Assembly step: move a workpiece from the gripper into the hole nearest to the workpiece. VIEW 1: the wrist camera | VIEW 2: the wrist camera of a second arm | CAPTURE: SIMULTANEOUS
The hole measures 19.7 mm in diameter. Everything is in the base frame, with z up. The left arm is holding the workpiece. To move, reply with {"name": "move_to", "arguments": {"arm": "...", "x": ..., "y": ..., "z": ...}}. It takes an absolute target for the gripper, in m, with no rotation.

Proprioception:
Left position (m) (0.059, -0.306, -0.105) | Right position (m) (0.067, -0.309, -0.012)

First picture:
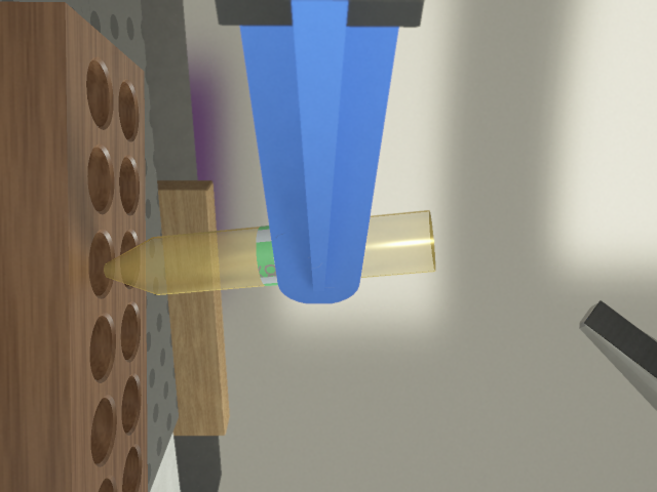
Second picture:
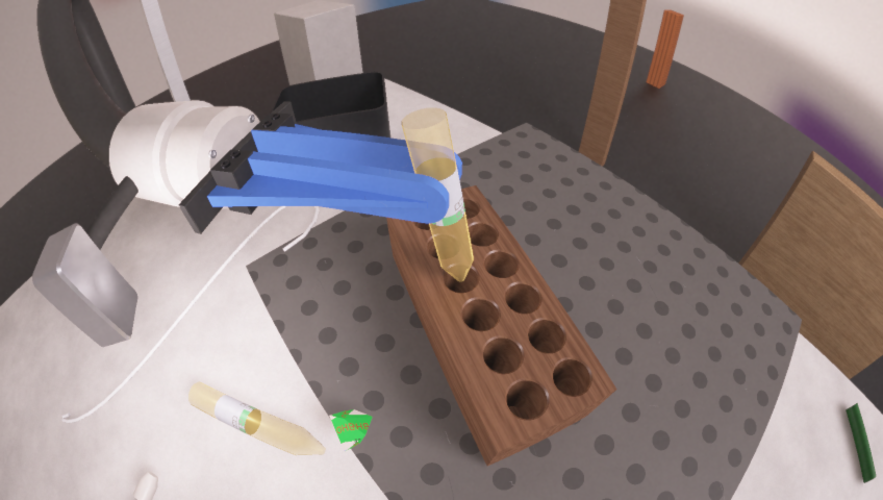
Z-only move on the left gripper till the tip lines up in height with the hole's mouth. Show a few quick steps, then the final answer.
Now at (0.059, -0.306, -0.105)
Move by (0.000, 0.000, -0.002)
x: 0.059 + 0.000 = 0.059
y: -0.306 + 0.000 = -0.306
z: -0.105 - 0.002 = -0.107
Answer: {"name": "move_to", "arguments": {"arm": "left", "x": 0.059, "y": -0.306, "z": -0.107}}
